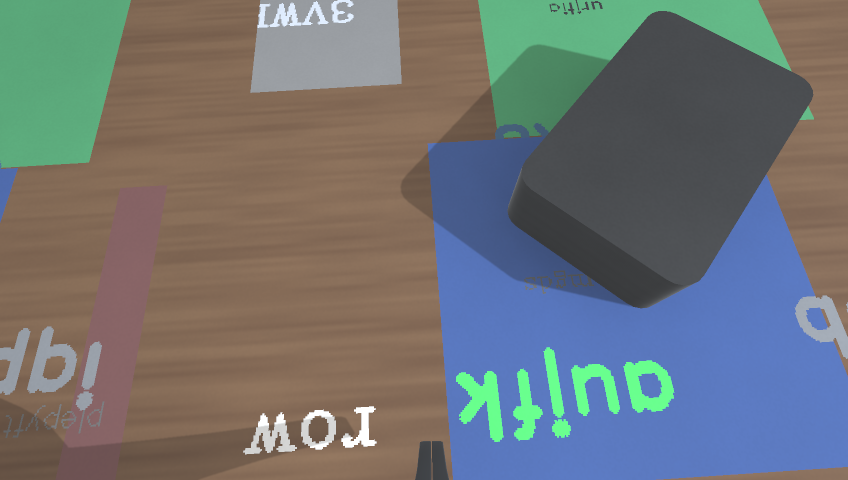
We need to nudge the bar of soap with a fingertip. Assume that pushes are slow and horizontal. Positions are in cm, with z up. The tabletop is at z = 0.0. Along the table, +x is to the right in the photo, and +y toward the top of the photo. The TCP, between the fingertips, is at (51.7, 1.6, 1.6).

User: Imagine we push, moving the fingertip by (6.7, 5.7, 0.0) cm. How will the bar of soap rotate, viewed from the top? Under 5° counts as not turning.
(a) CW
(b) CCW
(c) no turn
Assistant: b

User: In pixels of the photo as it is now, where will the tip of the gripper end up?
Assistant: (684, 211)
